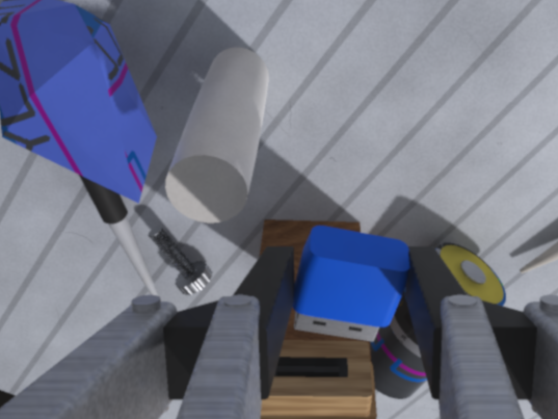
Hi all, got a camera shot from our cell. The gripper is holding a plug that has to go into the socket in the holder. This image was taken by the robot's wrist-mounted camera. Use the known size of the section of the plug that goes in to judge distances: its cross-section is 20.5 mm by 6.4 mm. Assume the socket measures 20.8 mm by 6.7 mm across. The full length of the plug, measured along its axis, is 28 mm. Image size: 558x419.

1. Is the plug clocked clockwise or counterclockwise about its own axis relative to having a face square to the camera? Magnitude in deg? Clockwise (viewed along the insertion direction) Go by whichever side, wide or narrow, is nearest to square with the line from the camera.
Counterclockwise, 12.5 degrees
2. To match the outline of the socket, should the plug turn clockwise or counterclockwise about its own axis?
Counterclockwise
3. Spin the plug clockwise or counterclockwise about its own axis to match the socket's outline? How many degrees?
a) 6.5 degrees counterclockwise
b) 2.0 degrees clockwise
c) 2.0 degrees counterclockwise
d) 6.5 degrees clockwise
c
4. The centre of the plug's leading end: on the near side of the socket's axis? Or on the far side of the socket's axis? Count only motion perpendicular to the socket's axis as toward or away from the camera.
Far side
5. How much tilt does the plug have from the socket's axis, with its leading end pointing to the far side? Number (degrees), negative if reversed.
3.9
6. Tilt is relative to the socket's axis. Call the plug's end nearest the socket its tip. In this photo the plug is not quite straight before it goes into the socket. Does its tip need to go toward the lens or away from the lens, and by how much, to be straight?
Toward the lens, 3.9°
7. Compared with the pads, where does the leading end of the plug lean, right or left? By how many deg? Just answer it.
Left, 13.2 degrees
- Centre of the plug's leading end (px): [334, 326]
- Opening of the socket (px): [308, 366]
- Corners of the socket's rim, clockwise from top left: [269, 356], [347, 357], [348, 377], [267, 376]
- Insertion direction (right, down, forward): [-0.06, 0.80, 0.59]
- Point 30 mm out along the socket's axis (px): [311, 281]
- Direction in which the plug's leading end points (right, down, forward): [-0.23, 0.74, 0.63]
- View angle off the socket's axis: 40.1 degrees
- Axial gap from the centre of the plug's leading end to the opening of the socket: 13.1 mm
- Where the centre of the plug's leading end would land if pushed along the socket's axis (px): [332, 360]
